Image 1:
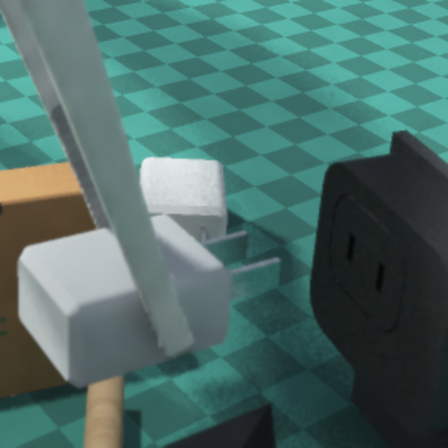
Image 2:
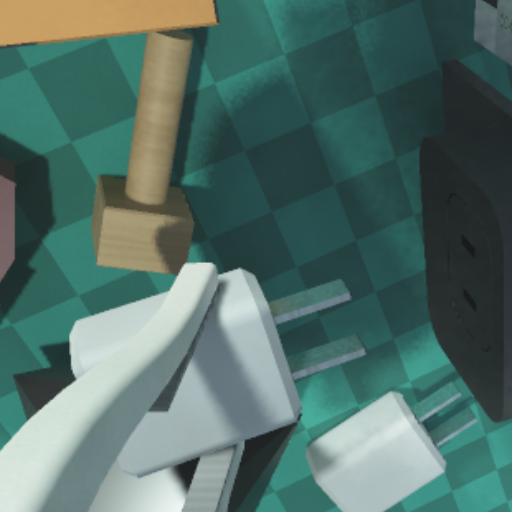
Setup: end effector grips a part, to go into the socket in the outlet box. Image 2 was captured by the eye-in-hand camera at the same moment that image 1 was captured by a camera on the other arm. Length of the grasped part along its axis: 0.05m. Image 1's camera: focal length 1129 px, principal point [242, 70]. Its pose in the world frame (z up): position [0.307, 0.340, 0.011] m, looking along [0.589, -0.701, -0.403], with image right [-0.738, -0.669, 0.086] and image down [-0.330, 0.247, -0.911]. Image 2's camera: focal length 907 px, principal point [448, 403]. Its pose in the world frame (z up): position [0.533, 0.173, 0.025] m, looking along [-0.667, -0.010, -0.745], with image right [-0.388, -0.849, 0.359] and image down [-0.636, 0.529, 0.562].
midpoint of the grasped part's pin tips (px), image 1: [262, 257]
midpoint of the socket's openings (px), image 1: [365, 262]
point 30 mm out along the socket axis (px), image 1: [245, 286]
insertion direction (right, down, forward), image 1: [0.90, -0.10, 0.42]
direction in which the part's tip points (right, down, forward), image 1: [0.84, -0.14, 0.52]
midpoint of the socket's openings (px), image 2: [468, 273]
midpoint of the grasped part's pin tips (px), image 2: [355, 316]
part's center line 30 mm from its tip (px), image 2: [205, 367]
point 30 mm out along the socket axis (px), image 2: [329, 305]
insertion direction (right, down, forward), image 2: [0.93, -0.25, 0.26]
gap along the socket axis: 26.5 mm
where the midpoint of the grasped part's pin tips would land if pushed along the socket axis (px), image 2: [481, 287]
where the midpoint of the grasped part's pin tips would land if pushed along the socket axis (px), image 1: [368, 237]
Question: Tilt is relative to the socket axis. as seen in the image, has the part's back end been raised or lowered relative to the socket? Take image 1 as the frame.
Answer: it's been lowered.
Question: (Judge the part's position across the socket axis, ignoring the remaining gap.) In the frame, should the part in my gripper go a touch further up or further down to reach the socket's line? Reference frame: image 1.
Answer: down
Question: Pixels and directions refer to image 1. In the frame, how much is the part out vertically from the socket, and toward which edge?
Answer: 5.3 mm, toward the top edge
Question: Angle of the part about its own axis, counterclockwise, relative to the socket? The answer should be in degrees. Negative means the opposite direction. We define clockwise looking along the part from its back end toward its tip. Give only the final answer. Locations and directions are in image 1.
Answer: 3.4
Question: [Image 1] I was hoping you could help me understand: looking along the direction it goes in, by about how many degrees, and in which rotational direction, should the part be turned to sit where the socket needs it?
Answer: 3.4° clockwise
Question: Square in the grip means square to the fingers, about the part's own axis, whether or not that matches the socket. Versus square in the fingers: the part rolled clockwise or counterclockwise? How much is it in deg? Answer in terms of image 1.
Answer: 0.0 deg
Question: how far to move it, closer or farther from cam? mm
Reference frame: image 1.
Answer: farther, 3.8 mm
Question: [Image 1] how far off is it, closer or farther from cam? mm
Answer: closer, 3.8 mm
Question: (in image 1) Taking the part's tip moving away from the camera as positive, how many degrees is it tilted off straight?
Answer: 5.4°
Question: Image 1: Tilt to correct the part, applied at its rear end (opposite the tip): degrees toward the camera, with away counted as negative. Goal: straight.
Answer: -5.4°
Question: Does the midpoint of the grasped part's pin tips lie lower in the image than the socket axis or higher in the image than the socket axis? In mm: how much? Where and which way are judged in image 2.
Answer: lower, 3.3 mm
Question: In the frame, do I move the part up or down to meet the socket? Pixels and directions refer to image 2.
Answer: up
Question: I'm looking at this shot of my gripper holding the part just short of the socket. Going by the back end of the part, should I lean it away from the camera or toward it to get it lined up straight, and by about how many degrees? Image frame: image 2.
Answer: Toward the camera, 3.2°
